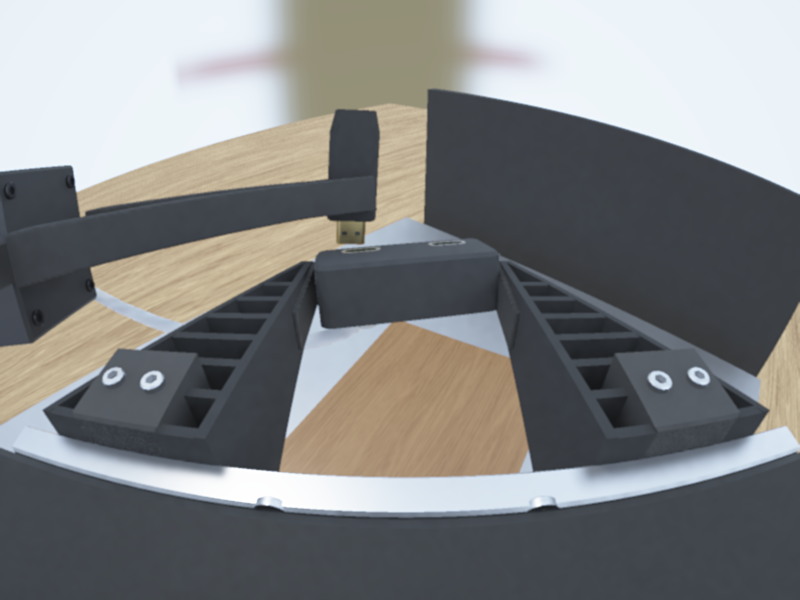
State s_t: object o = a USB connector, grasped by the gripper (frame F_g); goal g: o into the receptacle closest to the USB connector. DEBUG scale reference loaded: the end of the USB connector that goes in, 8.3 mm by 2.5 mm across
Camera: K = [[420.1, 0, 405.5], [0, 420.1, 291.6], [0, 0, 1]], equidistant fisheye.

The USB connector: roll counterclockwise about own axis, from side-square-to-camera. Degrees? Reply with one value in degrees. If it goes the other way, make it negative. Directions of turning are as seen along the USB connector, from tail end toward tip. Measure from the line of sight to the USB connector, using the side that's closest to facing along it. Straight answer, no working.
3
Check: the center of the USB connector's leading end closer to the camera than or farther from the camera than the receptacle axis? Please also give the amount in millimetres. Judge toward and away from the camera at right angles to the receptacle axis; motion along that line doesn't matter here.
7 mm farther
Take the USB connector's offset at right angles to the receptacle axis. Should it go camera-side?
Yes.
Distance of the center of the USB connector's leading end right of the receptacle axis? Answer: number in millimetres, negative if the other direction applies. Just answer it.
-3
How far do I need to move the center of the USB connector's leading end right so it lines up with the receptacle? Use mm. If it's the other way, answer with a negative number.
3
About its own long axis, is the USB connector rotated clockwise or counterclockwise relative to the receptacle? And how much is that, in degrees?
0°
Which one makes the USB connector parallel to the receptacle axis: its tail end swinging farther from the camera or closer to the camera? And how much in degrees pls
2° farther
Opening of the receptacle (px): (361, 250)
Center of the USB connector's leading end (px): (350, 243)
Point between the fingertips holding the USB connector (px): (372, 191)
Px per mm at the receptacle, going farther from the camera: 0.8
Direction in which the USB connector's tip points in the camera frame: [-0.06, 0.94, 0.34]
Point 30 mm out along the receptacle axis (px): (354, 138)
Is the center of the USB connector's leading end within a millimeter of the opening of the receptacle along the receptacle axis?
Yes
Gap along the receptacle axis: 1 mm
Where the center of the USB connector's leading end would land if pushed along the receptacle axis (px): (350, 245)
